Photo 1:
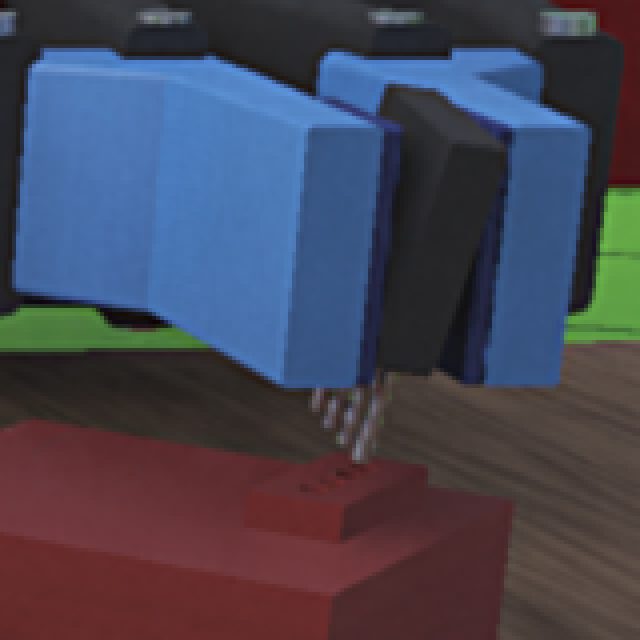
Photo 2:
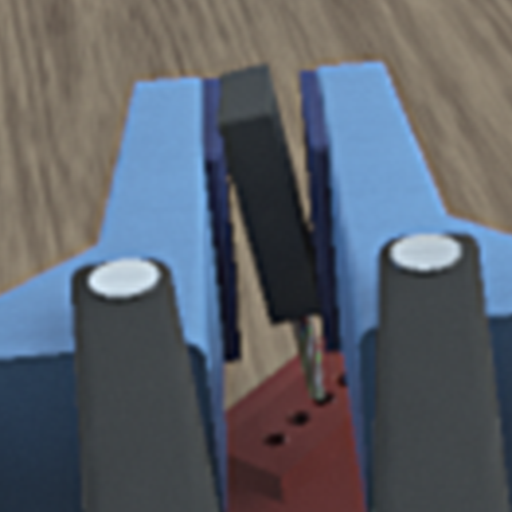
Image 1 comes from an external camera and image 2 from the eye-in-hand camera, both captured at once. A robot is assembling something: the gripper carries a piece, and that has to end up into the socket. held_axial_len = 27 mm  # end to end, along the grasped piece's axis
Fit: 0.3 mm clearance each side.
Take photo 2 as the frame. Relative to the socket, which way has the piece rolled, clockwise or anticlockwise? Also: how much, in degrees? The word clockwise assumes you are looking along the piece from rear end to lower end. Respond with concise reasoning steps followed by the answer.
Across its lower end, its midline runs from (307, 371) to (322, 367)
Matched to the socket, that would run from (308, 368) to (320, 370)
So it's rolled about 41° anticlockwise
=> 41 deg anticlockwise

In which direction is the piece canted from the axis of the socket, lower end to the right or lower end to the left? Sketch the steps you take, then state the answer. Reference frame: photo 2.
Lower end at (314, 369)
20 mm back along its center line: (261, 163)
If it were straight, that would be at (296, 173)
The difference has a component of 33.8 px to the left
At about 11.82 px/mm, that's 33.8 / 11.82 = 2.9 mm
Its rear end leans asin(2.9 / 20) = 8° that way, so its lower end points to the right
=> Right

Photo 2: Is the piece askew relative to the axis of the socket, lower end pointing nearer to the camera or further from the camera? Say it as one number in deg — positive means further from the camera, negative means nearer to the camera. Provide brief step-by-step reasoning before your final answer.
If it were straight, the piece would be seen about 55° from end-on
It's seen about 65° from end-on
Its rear end leans 65 - 55 = 10° further from the camera, so its lower end points nearer to the camera
=> -10

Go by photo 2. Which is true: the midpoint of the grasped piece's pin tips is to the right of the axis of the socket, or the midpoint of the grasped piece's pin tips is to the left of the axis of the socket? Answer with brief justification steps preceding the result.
Lower end at (314, 369), socket at (310, 407)
Gap along the axis ≈ 3.7 mm
Pushed straight in, it lands at (317, 403)
Its miss has a component of 7.8 px to the right
Scale that way ≈ 11.08 px/mm
Offset = 7.8 / 11.08 = 0.7 mm
=> Right
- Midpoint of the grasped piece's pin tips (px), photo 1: (339, 434)
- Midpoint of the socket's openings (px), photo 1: (339, 477)
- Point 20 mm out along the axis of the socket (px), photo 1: (369, 228)
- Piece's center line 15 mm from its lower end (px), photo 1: (399, 257)
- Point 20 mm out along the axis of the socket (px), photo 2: (292, 216)
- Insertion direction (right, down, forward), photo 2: [0.08, 0.87, 0.49]
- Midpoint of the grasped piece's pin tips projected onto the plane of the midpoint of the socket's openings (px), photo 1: (333, 479)
